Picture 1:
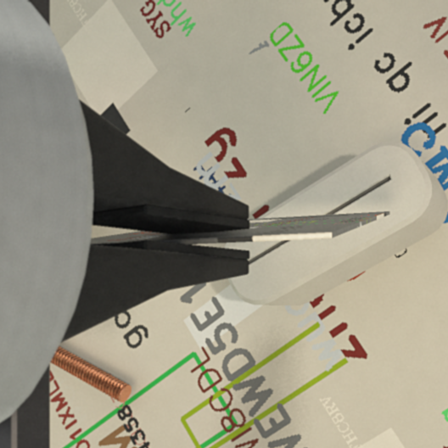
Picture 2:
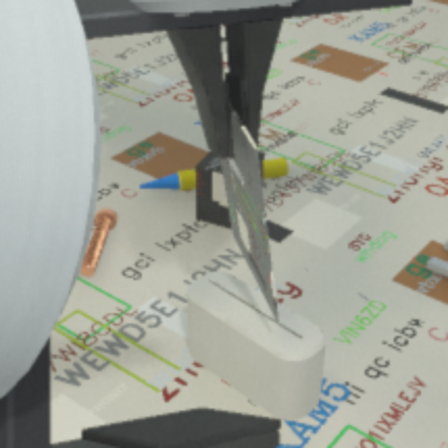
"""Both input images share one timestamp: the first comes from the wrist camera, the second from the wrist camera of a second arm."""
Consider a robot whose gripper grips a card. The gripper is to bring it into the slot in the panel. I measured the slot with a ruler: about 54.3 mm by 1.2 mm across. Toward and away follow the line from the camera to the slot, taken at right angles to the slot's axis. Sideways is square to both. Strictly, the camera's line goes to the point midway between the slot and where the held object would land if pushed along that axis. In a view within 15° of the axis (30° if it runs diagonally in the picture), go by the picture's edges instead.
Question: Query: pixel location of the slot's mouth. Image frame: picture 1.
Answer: (310, 225)
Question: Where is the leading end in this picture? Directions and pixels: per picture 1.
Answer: (292, 218)
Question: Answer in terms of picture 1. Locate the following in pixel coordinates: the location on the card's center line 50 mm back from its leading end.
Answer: (237, 229)
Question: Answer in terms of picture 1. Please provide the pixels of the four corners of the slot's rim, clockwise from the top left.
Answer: (240, 265), (385, 177), (387, 181), (242, 268)
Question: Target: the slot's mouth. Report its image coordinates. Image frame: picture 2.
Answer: (253, 307)
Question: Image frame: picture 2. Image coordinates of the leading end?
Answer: (254, 276)
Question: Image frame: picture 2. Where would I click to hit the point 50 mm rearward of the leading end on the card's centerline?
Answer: (241, 184)
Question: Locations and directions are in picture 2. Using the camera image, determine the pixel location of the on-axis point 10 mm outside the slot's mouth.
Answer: (254, 289)
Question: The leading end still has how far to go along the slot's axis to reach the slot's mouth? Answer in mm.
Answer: 17.1 mm
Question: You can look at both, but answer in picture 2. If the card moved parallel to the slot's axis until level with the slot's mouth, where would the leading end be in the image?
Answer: (253, 307)
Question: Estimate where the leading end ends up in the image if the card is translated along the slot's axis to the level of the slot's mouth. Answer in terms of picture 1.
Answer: (310, 224)
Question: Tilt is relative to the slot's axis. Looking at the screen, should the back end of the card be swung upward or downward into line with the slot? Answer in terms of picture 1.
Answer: upward
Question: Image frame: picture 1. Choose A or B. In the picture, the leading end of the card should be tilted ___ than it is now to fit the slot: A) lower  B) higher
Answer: A
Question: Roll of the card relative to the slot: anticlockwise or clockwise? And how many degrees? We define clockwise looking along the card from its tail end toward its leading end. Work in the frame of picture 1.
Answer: Clockwise, 27.6°
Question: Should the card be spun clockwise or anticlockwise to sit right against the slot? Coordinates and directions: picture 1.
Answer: anticlockwise
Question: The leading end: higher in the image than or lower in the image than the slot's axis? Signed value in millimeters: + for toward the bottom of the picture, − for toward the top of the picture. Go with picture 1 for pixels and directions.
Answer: -0.1
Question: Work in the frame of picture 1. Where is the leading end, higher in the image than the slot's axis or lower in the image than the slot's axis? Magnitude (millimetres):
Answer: Higher, 0.1 mm
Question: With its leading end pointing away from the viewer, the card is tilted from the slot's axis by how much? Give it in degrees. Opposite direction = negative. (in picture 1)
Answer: 8.9
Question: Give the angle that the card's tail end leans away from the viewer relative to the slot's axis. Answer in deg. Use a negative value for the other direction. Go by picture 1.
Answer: -8.9
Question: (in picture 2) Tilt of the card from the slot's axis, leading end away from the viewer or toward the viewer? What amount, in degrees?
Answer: Away, 8.8°
